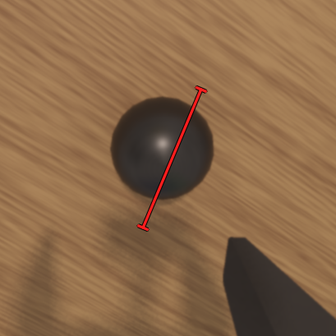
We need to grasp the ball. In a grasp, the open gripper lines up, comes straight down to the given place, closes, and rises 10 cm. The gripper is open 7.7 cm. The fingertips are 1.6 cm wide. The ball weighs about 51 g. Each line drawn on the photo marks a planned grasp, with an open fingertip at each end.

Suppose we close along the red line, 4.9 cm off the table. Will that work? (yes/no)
no
